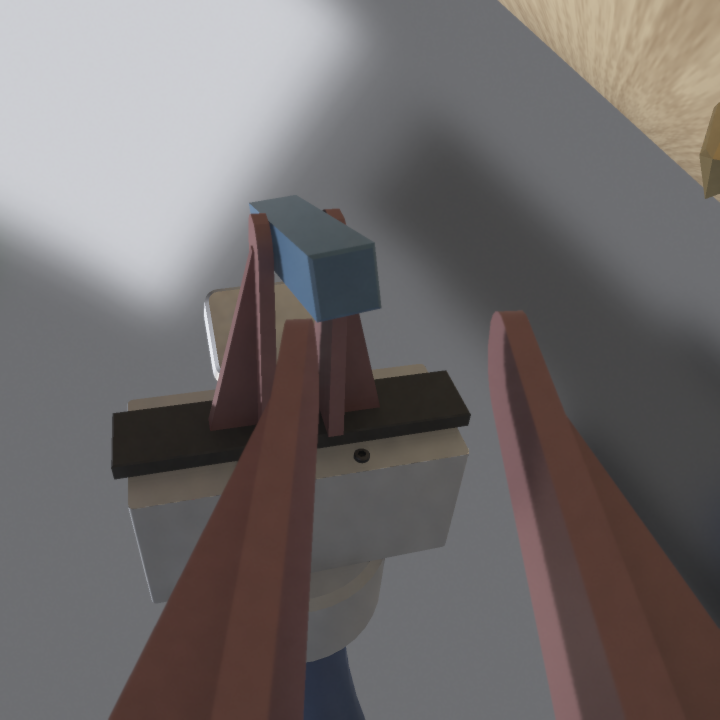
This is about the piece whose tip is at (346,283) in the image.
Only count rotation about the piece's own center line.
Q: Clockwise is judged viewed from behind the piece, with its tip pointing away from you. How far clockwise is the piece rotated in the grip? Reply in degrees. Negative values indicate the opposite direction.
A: 6
